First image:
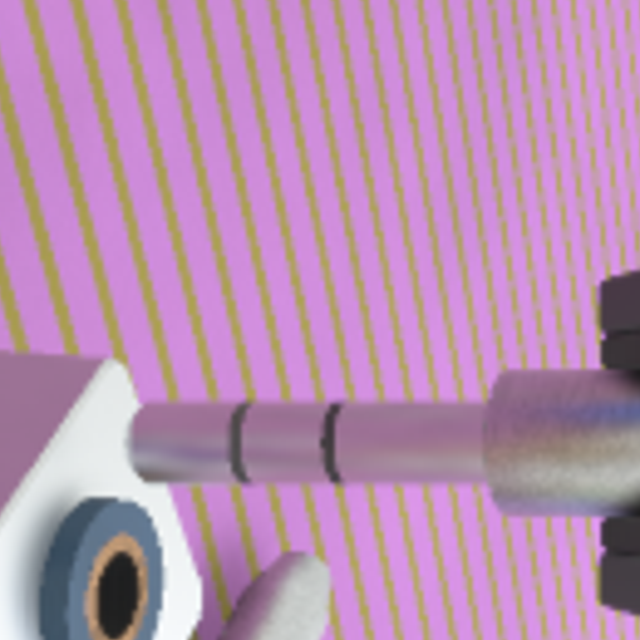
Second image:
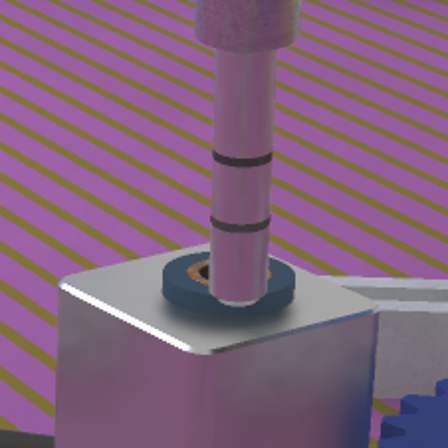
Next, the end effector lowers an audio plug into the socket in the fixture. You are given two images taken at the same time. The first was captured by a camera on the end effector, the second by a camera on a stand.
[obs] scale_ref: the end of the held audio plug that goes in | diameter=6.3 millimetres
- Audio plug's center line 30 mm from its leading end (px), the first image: (508,443)
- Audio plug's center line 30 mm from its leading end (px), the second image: (246,34)
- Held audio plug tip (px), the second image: (237,297)

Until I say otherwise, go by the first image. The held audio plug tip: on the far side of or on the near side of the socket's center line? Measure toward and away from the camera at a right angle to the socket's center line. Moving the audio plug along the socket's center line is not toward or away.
Near side
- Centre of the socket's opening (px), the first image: (117,595)
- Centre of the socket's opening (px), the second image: (229,273)

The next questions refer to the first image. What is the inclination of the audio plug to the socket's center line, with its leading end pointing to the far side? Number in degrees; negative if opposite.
-1
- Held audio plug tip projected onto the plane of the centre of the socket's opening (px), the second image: (236,310)
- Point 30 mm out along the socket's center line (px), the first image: (480,631)
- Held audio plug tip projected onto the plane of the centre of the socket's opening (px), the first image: (120,441)
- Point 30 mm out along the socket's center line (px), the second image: (242,13)
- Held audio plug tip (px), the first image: (137,443)

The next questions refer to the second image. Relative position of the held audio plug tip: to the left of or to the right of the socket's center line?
Right

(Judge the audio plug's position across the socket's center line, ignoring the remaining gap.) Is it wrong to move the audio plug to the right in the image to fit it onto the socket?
Yes
